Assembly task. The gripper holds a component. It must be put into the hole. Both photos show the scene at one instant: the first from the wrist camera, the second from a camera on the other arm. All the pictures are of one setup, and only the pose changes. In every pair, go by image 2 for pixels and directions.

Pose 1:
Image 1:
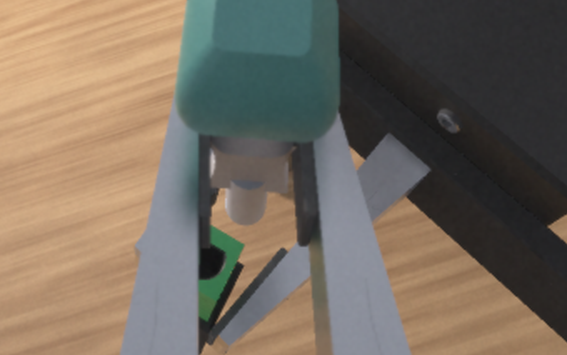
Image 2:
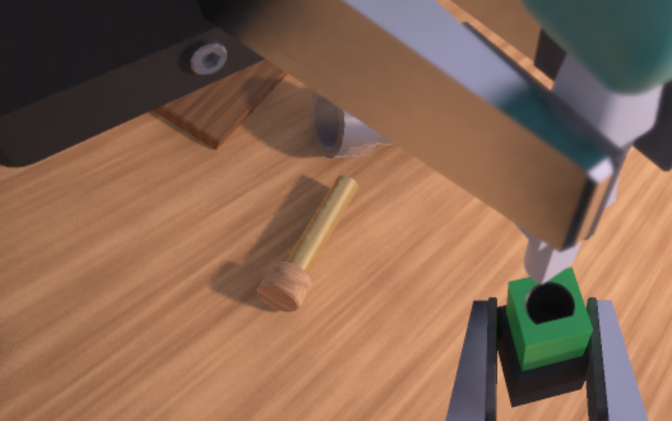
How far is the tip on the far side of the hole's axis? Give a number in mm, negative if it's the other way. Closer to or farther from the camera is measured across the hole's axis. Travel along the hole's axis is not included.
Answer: -4
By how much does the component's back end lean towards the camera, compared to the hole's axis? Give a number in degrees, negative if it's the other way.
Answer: -5
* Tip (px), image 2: (548,264)

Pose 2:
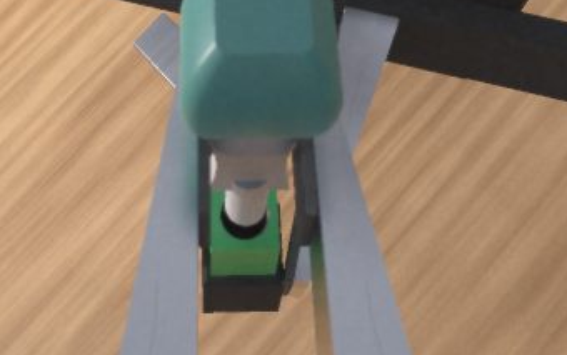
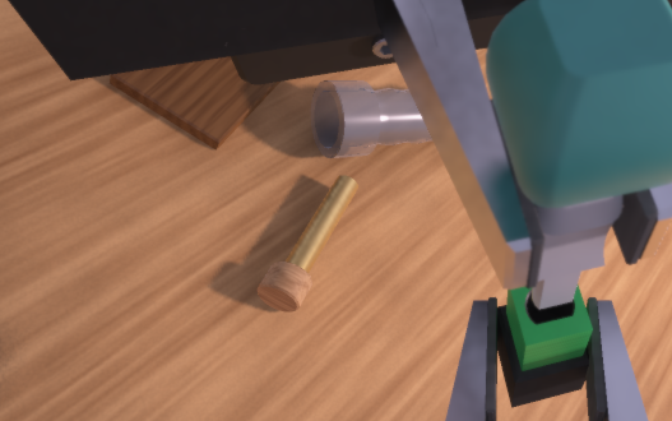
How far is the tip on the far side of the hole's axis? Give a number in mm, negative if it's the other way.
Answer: 0
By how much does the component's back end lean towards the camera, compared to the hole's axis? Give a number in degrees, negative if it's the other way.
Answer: 0
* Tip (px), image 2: (552,295)

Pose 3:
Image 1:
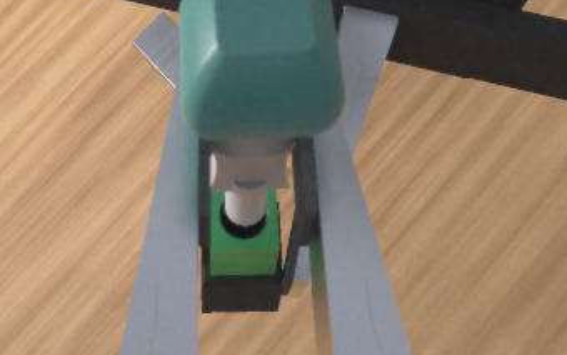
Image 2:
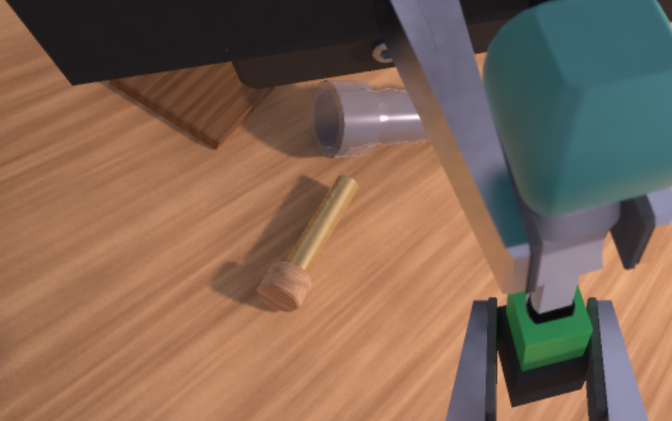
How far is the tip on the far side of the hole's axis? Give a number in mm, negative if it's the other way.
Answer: 0
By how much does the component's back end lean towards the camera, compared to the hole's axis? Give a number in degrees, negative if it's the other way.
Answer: 0
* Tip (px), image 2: (551,298)

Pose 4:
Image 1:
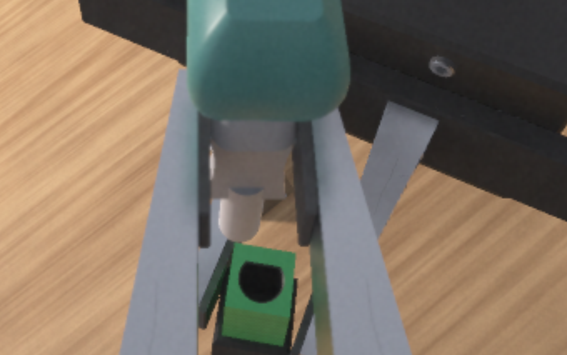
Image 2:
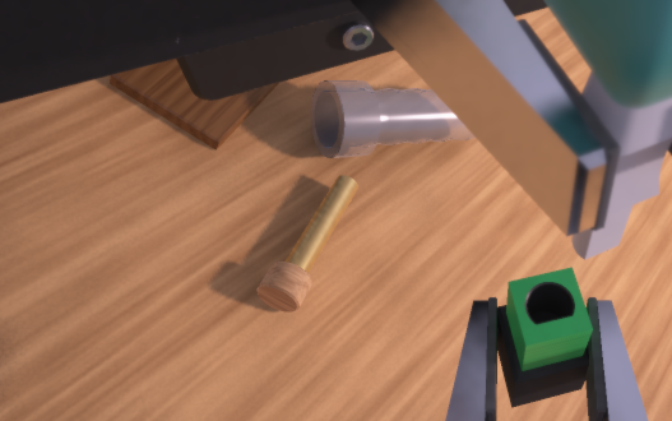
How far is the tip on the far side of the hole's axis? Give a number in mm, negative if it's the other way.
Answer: 3
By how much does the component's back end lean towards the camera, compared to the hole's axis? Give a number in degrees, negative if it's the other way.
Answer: 1
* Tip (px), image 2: (595,242)
